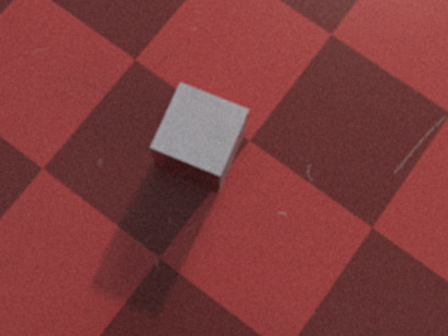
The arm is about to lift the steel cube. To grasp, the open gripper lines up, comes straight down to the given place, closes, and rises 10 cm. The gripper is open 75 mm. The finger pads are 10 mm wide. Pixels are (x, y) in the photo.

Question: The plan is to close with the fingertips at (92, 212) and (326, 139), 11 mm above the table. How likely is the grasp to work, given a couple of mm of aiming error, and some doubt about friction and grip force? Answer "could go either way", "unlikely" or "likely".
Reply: unlikely
